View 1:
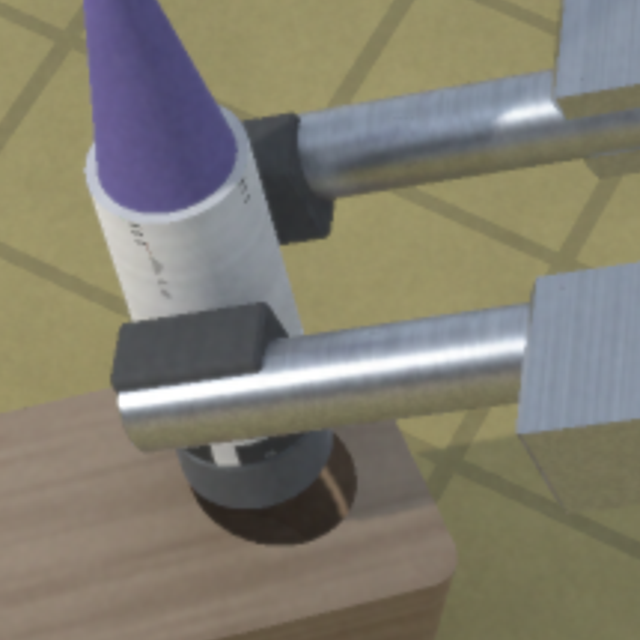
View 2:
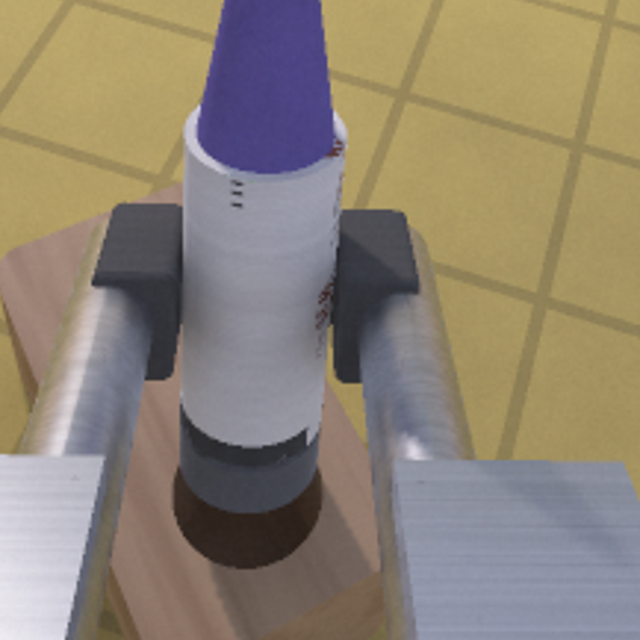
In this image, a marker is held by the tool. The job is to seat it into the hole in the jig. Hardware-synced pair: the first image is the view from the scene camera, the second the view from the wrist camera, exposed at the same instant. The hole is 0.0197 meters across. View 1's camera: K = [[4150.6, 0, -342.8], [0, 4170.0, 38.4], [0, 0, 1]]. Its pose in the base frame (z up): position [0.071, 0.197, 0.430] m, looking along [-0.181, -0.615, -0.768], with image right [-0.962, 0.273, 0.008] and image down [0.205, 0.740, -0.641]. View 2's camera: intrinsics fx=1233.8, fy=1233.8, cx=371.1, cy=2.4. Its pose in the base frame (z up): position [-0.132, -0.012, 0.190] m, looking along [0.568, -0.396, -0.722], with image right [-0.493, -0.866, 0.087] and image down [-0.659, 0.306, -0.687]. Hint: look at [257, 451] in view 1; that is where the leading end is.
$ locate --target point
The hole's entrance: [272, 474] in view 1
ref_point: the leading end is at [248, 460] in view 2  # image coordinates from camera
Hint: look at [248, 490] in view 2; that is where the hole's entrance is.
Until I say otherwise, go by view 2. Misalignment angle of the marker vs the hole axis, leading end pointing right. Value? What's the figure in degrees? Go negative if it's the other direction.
-1
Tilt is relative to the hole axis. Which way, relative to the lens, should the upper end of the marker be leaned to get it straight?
Toward the lens
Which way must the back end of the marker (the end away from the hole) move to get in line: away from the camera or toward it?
Toward it
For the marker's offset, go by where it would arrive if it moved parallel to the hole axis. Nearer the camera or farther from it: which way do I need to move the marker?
Nearer the camera.
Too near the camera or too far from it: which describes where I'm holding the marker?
Too far from it.
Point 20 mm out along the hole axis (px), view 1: [293, 374]
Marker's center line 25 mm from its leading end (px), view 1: [215, 315]
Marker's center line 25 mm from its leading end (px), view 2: [256, 315]
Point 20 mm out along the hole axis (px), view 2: [250, 423]
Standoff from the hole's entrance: 4.1 mm
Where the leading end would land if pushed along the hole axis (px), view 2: [248, 473]
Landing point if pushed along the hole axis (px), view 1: [252, 471]
